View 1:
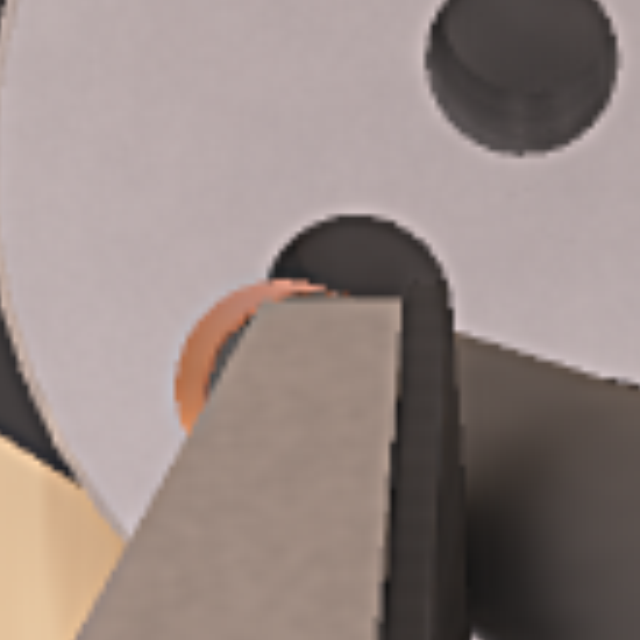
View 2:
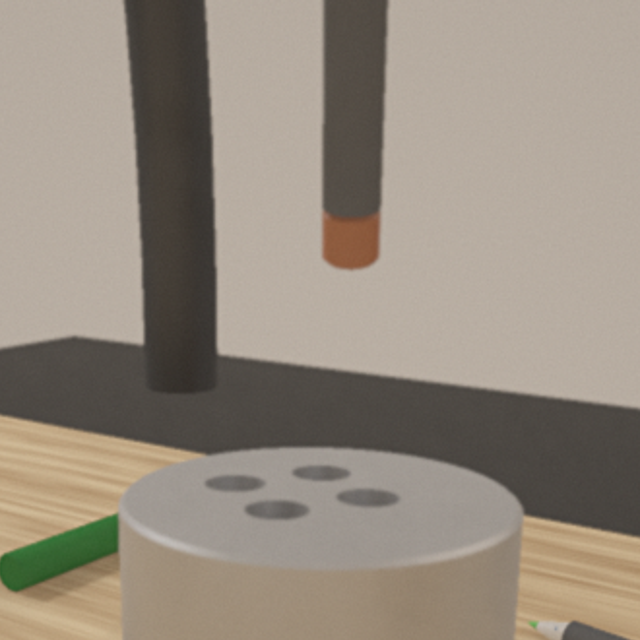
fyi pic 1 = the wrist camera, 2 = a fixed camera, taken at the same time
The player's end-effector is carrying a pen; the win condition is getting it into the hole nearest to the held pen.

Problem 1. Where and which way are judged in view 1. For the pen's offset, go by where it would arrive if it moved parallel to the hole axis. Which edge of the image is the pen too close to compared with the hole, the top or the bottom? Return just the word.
top
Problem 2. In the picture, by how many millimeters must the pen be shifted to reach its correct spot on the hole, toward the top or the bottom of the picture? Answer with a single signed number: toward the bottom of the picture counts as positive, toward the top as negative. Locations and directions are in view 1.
+4.2 mm
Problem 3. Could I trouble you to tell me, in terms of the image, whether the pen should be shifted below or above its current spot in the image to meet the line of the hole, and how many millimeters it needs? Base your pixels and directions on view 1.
Below, 4.2 mm
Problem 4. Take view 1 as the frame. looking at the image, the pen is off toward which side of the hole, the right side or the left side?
the left side
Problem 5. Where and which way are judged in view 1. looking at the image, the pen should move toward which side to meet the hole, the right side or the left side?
the right side
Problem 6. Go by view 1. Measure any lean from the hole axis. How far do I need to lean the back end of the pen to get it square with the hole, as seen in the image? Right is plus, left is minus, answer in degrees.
-15°
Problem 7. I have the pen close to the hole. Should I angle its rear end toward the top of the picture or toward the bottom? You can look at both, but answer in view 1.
Bottom
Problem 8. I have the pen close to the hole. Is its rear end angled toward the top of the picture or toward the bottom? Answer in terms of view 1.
Top
